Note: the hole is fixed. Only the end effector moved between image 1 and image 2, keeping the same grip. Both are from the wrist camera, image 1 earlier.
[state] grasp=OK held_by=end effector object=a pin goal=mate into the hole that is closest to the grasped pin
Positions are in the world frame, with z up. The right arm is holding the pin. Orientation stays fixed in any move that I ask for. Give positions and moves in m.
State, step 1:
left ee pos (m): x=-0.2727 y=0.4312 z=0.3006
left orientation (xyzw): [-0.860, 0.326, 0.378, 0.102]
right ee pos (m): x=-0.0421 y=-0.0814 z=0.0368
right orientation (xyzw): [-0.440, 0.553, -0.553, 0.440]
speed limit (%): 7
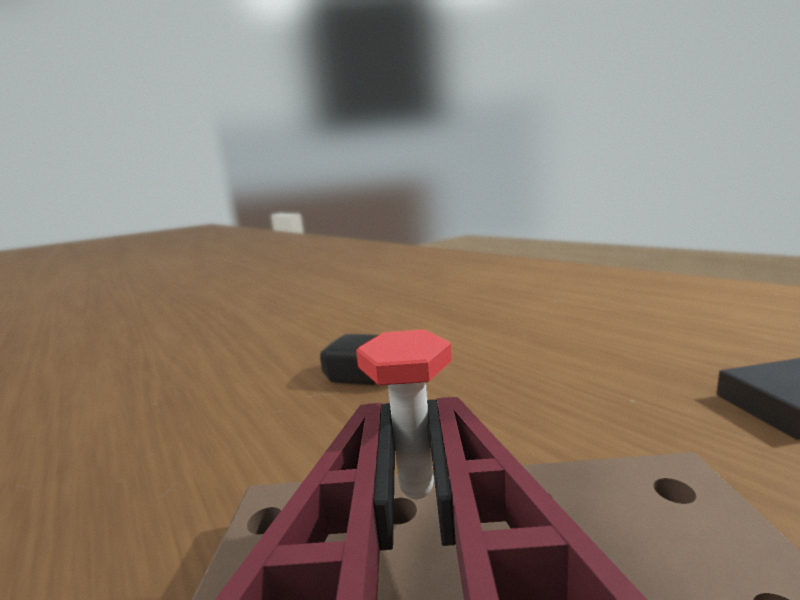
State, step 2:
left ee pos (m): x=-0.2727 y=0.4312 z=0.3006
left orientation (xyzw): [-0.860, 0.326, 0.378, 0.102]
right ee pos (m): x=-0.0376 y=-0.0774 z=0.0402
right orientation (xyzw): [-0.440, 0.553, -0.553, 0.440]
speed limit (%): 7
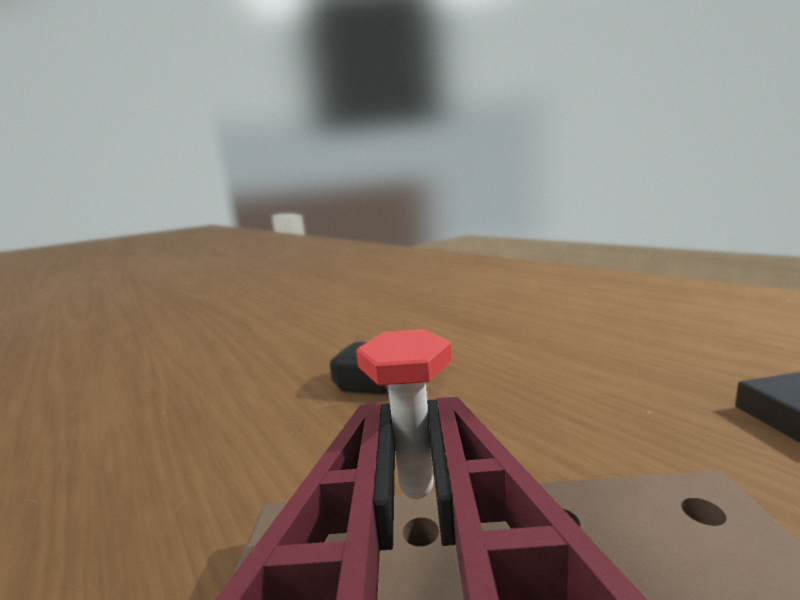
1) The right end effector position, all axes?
x=-0.0376 y=-0.0774 z=0.0402
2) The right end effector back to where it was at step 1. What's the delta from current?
x=-0.0045 y=-0.0040 z=-0.0034
